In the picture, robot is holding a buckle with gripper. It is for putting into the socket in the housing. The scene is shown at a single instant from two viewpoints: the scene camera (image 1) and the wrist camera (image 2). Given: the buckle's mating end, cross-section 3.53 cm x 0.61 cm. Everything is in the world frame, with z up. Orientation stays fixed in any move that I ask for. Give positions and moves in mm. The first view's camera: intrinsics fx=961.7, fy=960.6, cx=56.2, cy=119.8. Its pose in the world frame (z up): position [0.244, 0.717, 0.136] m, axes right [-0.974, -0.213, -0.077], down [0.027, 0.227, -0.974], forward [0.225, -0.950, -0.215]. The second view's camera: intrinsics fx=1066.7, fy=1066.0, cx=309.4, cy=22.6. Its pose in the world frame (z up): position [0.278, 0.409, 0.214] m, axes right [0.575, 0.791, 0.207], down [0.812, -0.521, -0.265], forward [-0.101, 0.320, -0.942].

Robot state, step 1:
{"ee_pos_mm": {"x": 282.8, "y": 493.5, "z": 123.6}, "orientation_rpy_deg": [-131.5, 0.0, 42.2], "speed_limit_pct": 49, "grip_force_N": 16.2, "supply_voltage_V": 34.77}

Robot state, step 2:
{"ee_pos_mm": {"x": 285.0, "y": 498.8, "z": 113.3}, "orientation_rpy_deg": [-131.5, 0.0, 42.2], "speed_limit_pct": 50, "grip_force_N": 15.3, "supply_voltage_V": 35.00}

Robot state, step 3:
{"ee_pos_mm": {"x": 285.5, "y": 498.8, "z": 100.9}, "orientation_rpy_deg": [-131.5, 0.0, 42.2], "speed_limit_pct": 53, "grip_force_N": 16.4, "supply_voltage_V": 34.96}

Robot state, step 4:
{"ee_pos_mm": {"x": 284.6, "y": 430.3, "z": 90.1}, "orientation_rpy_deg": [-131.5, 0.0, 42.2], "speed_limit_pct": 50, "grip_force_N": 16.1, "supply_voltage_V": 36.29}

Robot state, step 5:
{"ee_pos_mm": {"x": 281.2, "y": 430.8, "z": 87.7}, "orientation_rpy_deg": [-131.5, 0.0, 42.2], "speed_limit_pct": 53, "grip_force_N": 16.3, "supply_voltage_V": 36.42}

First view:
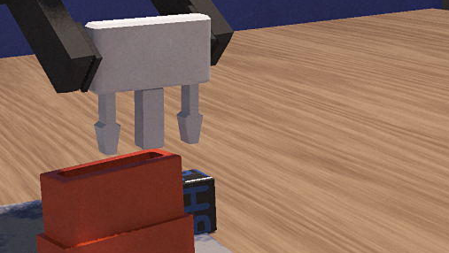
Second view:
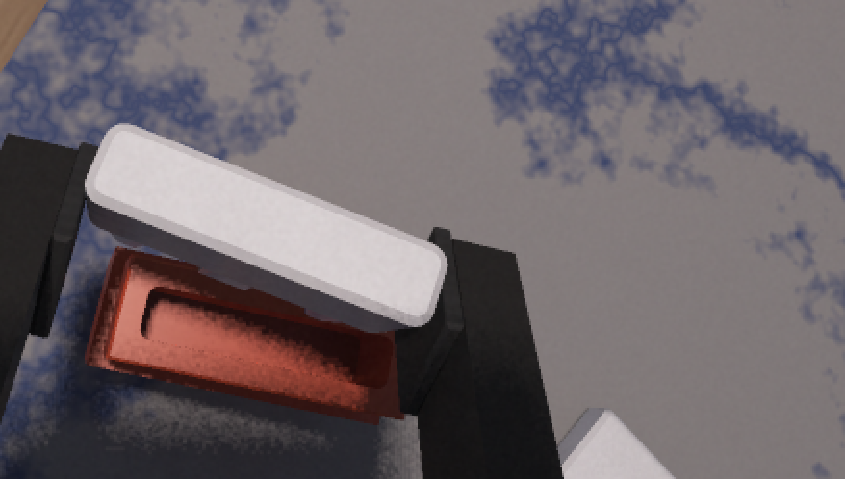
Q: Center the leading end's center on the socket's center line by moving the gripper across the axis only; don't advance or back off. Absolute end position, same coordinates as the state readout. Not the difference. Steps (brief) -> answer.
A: Now at {"x": 281.2, "y": 430.8, "z": 87.7}
Move by {"x": 12.4, "y": -0.6, "z": 0.0}
x: 281.2 + 12.4 = 293.6
y: 430.8 - 0.6 = 430.2
z: 87.7 + 0.0 = 87.7
Answer: {"x": 293.6, "y": 430.2, "z": 87.7}

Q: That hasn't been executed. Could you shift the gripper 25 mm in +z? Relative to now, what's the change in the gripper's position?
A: {"x": 0.0, "y": 0.0, "z": 25.0}
